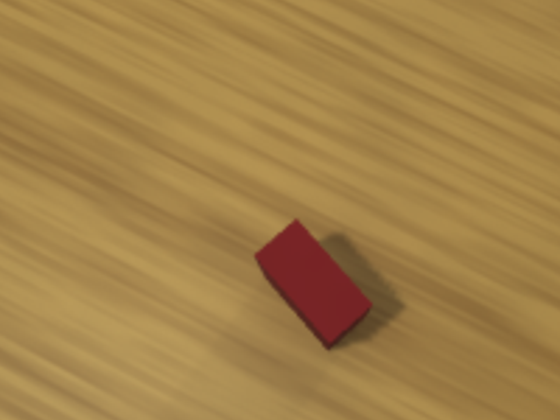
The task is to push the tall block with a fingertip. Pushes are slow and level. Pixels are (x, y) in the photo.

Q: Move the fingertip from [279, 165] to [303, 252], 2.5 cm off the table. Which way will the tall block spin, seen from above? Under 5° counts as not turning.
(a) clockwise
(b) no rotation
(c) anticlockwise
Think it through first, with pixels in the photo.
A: In the photo, it goes mostly down.
The center of mass is at [313, 289].
The push's line passes through the center of mass.
Pushing down, through the center of mass, slides it with almost no turn.
Answer: b
